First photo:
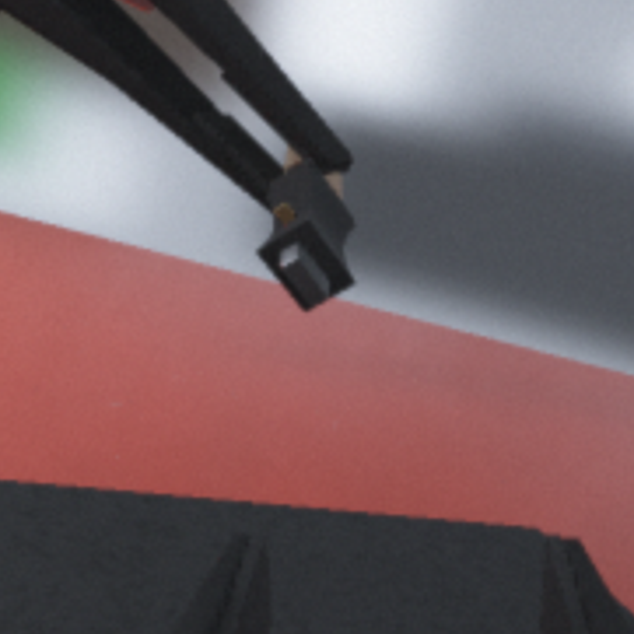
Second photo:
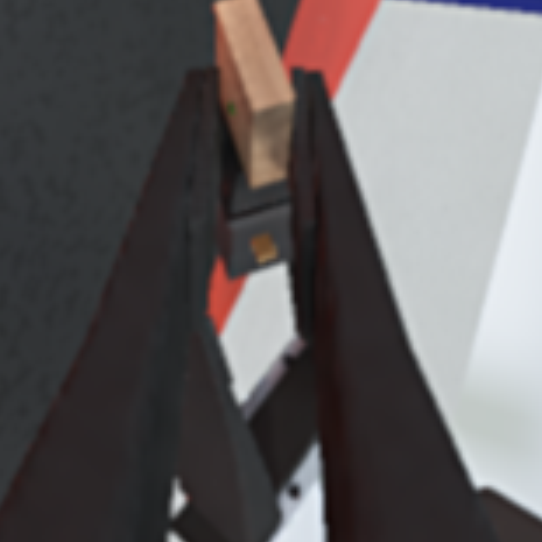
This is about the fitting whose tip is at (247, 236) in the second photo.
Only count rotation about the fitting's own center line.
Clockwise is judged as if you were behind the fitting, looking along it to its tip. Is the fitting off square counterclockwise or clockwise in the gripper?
Counterclockwise
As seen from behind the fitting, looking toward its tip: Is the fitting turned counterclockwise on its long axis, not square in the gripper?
Yes
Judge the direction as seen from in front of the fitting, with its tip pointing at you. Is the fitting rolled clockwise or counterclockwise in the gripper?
Clockwise
